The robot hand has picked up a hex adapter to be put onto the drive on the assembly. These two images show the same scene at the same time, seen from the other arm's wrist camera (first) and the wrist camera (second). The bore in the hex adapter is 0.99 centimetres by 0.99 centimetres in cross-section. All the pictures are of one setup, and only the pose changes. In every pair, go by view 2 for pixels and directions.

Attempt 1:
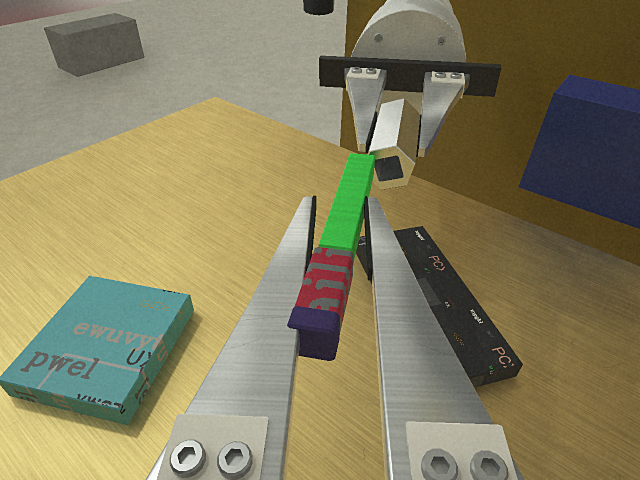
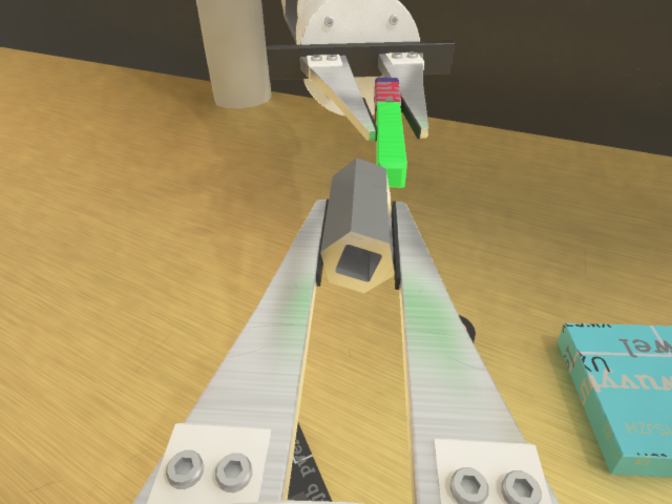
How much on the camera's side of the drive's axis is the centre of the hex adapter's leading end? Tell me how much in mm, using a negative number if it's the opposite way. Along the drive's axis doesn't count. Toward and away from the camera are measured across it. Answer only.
-1.7
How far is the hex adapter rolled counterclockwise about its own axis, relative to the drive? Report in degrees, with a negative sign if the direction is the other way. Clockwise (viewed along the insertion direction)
-18
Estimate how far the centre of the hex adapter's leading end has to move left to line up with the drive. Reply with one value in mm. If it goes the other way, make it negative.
-9.9
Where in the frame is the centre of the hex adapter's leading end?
[361, 185]
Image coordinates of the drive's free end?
[391, 177]
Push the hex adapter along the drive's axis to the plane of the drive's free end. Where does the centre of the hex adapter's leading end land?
[361, 182]
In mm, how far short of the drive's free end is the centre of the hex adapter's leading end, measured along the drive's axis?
2.0 mm

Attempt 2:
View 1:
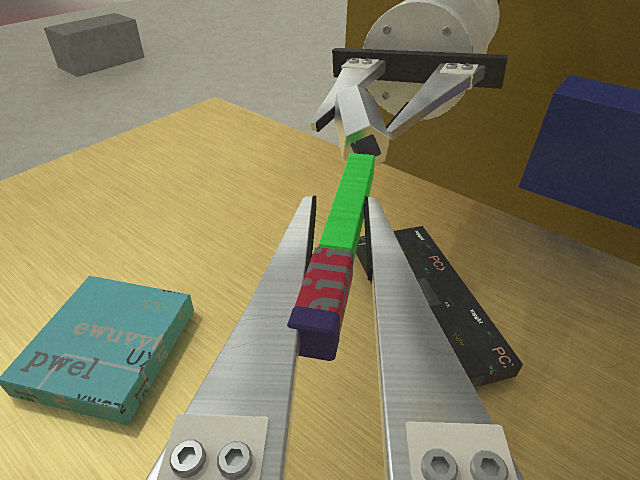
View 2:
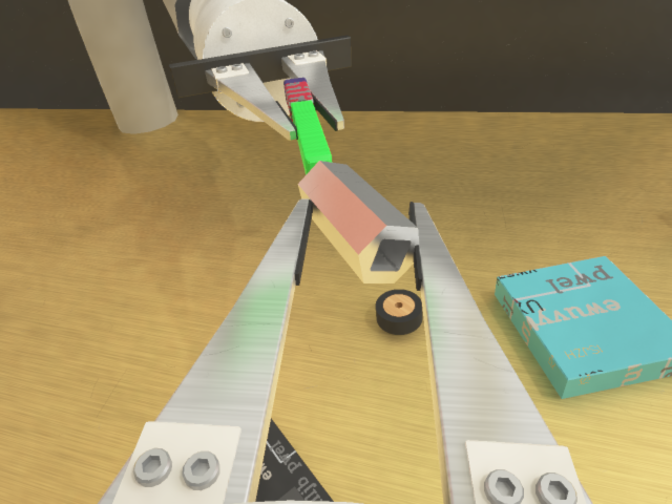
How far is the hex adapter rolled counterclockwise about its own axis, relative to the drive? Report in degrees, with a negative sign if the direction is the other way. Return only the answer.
-24
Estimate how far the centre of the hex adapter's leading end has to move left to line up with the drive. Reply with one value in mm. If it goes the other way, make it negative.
0.1
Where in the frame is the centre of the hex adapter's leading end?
[325, 187]
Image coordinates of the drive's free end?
[319, 170]
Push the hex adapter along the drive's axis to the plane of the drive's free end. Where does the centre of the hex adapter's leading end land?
[320, 170]
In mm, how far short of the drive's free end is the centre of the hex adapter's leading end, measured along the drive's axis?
11.9 mm
